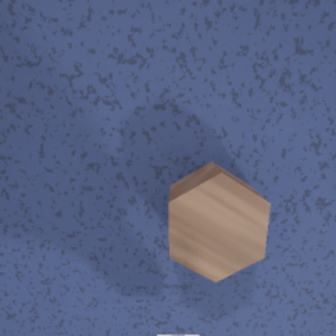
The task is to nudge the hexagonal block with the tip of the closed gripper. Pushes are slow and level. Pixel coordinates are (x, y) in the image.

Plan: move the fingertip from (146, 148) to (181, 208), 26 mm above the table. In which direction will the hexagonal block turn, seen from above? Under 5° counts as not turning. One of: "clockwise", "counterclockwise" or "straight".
counterclockwise
